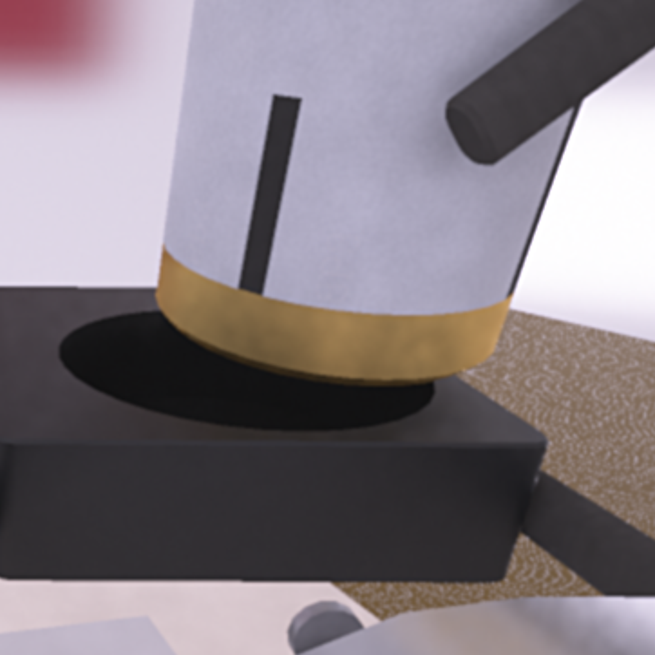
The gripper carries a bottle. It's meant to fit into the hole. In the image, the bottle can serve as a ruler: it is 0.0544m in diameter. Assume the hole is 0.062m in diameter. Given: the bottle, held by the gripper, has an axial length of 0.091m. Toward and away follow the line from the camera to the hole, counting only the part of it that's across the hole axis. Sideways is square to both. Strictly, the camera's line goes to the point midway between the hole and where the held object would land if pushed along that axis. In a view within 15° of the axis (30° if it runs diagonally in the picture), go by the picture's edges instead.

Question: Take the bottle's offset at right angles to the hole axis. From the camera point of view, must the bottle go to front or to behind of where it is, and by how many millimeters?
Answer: To front, 6 mm

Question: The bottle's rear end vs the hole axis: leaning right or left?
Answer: right

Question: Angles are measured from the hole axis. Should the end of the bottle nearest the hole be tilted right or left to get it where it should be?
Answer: right

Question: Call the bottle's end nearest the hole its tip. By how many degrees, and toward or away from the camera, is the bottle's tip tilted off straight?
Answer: 6 degrees, away from the camera.

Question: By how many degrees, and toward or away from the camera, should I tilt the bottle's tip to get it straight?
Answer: 6 degrees, toward the camera.
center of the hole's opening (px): (237, 358)
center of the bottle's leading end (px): (314, 319)
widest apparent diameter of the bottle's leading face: 313 px
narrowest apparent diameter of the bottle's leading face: 106 px
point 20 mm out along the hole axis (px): (254, 242)
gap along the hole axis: 7 mm
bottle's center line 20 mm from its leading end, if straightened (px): (336, 199)
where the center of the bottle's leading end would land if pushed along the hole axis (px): (307, 356)
